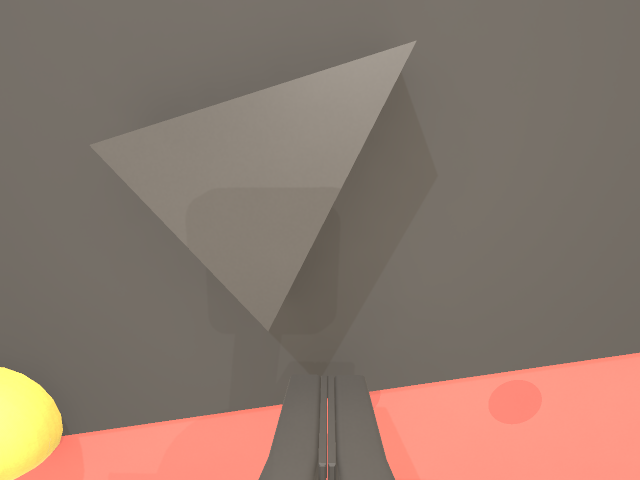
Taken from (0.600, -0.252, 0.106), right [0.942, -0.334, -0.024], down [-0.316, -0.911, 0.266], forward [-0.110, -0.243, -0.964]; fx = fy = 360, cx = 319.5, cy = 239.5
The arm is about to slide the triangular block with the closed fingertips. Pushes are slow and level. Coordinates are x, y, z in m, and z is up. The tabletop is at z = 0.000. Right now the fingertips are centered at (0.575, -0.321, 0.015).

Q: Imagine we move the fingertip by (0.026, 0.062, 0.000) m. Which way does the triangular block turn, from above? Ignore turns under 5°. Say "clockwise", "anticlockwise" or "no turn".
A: anticlockwise

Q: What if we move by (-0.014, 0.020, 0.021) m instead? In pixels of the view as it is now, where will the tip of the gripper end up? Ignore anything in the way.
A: (240, 406)
